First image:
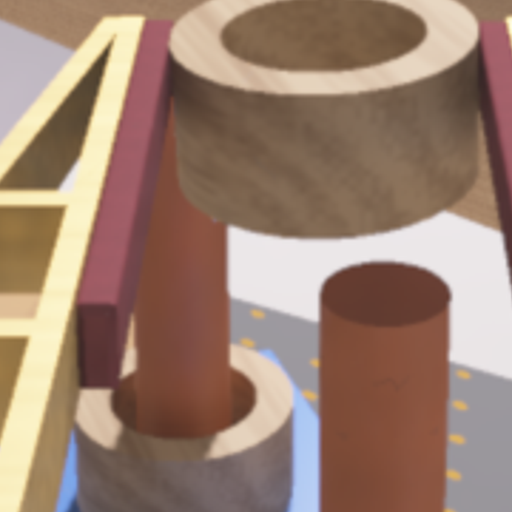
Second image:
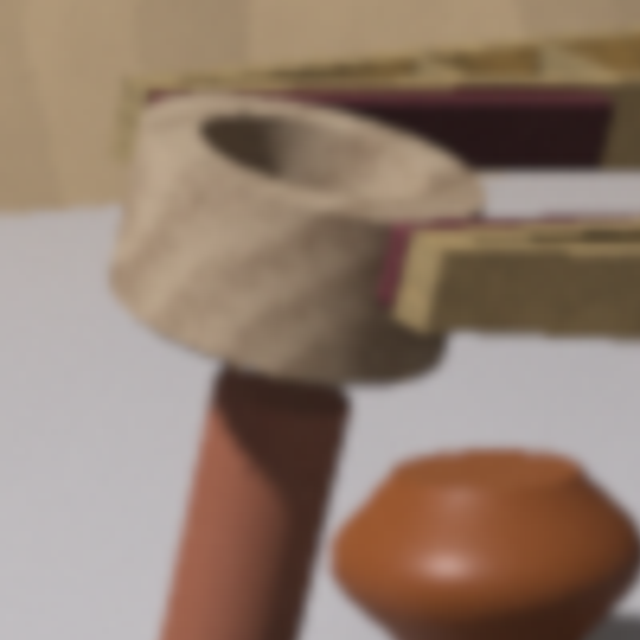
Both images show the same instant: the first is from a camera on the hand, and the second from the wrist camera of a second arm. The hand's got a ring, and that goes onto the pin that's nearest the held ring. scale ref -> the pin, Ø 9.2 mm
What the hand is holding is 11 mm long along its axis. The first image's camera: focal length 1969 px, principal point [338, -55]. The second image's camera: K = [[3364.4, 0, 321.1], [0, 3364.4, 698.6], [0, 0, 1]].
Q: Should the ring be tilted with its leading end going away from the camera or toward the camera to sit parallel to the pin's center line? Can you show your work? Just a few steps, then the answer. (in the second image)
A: Leading end at [276, 318]
10 mm back along its center line: [313, 165]
If it were straight, that would be at [309, 162]
The difference has a component of 1.3 px toward the camera
At about 4.2 px/mm, that's 1.3 / 4.2 = 0.3 mm
Its back end leans asin(0.3 / 10) = 2° that way, so its leading end points away from the camera
So: toward

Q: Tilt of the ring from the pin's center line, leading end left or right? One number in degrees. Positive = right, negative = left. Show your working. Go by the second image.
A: Leading end at [276, 318]
10 mm back along its center line: [313, 165]
If it were straight, that would be at [309, 162]
The difference has a component of 3.9 px right
At about 16.59 px/mm, that's 3.9 / 16.59 = 0.2 mm
Its back end leans asin(0.2 / 10) = 1° that way, so its leading end points left
So: -1

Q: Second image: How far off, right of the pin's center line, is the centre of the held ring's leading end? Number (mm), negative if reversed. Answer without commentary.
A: -1.4

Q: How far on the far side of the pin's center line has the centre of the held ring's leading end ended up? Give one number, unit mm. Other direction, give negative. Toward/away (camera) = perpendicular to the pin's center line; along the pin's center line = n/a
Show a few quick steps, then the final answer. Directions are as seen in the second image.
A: The second image: leading end at [276, 318], pin at [283, 389]
The first image: leading end at [328, 171], pin at [385, 292]
Let g be the gap along the axis, d the offset away from the second image's camera, and s the offset to the right in the second image
s ≈ -1.4 mm
In the second image it looks 4.1 mm out along the axis: 0.95 g + 0.31 d = 4.1
In the first image it looks -4.1 mm across the axis (right is positive): 0.76 d - 0.65 s = -4.1
Solving: g = 6.5 mm, d = -6.6 mm
So: -6.6
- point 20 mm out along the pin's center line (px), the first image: [389, 24]
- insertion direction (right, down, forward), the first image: [-0.01, 0.94, 0.34]
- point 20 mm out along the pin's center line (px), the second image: [349, 88]
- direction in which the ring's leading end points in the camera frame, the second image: [-0.23, 0.88, 0.42]
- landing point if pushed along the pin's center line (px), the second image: [254, 417]
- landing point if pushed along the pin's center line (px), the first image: [328, 253]
